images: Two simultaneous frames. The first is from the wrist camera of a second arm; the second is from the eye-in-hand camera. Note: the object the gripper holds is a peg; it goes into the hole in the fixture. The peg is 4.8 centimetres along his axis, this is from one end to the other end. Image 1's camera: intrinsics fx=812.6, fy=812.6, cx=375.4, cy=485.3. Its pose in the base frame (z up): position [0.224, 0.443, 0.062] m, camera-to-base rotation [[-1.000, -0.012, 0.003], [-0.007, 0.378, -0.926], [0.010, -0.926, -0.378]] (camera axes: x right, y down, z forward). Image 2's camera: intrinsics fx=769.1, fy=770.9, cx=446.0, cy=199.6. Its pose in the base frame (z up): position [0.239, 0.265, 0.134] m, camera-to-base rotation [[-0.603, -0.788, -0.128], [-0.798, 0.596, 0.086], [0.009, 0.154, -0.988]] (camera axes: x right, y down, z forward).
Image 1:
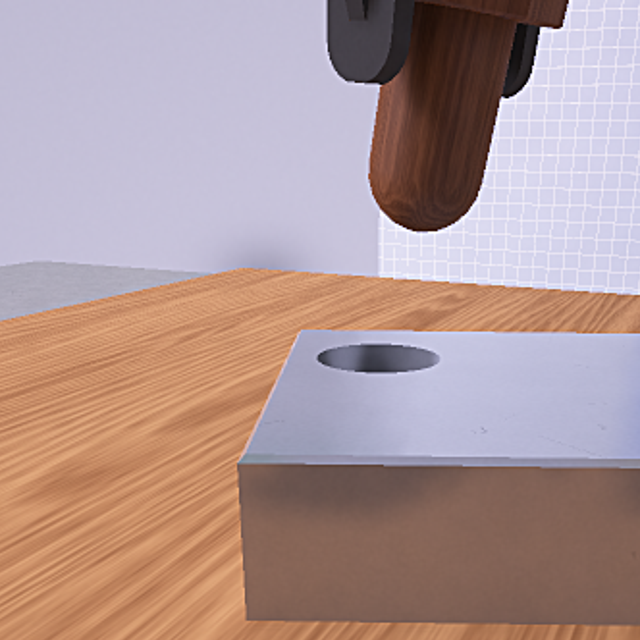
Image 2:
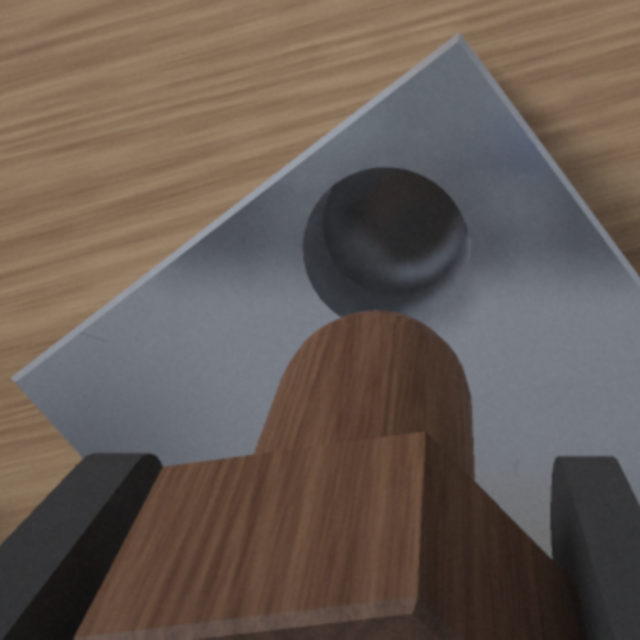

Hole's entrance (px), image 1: (378, 357)
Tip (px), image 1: (415, 229)
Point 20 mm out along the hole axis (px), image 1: (380, 251)
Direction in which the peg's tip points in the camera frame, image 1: [-0.16, 0.85, 0.49]
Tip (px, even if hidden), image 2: (382, 357)
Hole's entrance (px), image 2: (386, 250)
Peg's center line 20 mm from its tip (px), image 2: (364, 476)
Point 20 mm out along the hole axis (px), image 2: (375, 287)
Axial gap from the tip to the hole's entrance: 24.4 mm
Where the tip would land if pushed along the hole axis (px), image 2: (394, 297)
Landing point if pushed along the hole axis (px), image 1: (411, 361)
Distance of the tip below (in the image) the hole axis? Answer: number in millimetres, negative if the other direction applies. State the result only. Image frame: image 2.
7.1
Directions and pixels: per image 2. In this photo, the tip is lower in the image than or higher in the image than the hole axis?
Lower
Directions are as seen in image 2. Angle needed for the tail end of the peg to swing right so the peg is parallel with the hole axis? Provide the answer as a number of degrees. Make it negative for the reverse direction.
1
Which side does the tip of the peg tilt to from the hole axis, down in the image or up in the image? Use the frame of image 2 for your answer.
Up
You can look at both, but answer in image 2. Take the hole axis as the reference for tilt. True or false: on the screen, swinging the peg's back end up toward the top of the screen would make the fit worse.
False
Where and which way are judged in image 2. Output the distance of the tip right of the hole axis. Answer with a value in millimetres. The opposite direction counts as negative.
1.1
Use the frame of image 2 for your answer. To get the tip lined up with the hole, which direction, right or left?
Left
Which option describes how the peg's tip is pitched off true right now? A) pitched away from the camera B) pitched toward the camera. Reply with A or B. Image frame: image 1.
A
